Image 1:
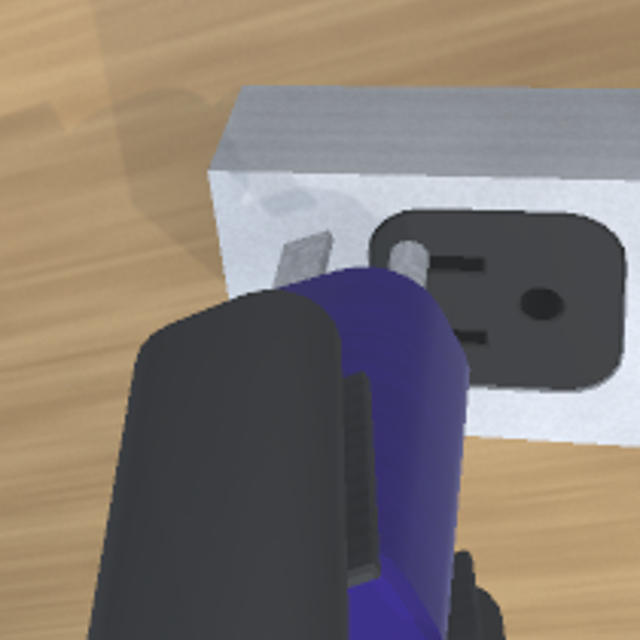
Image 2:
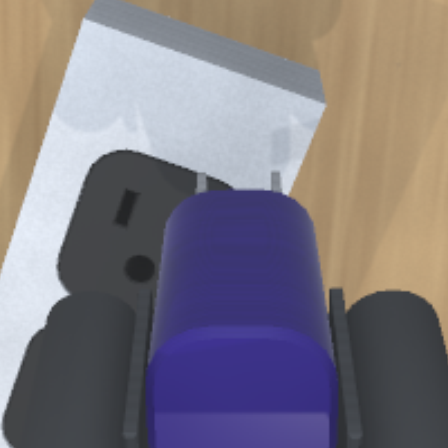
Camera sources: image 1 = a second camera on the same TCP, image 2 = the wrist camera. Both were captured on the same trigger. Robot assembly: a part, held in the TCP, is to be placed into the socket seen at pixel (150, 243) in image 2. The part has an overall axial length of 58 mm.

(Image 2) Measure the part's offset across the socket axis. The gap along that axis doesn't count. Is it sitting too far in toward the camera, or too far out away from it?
Too far in toward the camera
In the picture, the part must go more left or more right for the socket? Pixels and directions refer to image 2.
More left
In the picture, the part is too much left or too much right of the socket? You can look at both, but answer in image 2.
Too much right
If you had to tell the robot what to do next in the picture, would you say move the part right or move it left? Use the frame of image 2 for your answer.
I'd say move it left.
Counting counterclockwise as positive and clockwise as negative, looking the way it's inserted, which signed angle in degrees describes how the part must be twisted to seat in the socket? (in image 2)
-21°
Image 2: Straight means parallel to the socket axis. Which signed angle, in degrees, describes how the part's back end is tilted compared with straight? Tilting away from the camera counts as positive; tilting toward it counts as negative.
+2°
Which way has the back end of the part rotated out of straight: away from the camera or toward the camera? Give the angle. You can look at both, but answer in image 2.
Away from the camera, 2°
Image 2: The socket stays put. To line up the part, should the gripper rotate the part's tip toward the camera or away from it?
Rotate the tip 2° away from the camera.
